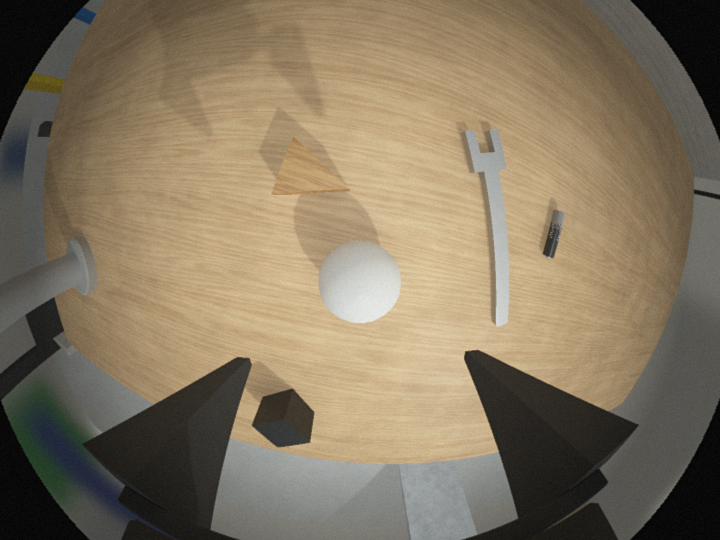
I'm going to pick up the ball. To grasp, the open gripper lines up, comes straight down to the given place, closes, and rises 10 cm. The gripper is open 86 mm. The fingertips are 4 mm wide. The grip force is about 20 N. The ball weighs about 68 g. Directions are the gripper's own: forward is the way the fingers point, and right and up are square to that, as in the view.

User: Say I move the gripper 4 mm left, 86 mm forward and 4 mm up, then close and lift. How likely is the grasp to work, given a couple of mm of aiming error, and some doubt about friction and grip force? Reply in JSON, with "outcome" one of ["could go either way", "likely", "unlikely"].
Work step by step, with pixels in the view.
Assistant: Open fingertips: (289, 280) and (410, 277)
Their height above the table: 37 mm
Way in: clear.
The fingers overlap it by 23 mm from their tips.
Width at the pads: 56 mm
Once gripped, the pads press on it about 15° from head-on.
Weight: about 68 g
Center of mass: (359, 281), 5 mm horizontally from the middle of where it's gripped
The pads can hold that.
Answer: {"outcome": "likely"}
